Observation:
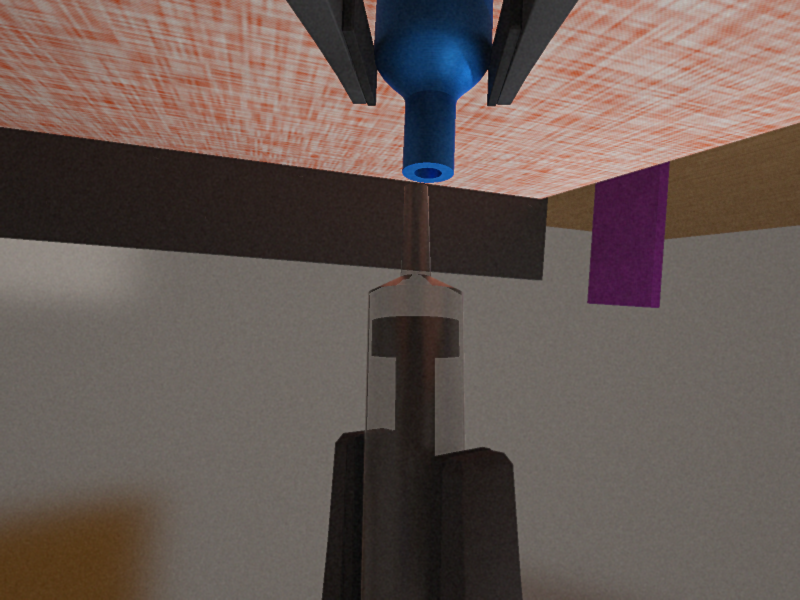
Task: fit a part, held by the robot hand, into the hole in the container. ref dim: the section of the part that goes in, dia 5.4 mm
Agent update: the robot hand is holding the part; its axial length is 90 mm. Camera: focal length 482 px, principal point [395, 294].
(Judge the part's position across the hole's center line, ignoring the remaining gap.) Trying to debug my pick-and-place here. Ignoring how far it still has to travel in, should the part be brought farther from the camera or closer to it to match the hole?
Farther
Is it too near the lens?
Yes
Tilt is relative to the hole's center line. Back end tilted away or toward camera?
toward
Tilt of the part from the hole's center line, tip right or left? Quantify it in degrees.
2° left
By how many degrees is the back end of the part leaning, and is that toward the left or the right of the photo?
2°, toward the right.
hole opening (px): [427, 173]
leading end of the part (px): [416, 187]
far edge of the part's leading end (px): [416, 192]
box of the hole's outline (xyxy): [414, 167, 441, 178]
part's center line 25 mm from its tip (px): [415, 322]
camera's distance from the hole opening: 12.1 cm
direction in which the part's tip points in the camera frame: [0.01, -0.98, 0.18]
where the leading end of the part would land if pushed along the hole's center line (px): [419, 117]
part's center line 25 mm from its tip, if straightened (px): [410, 322]
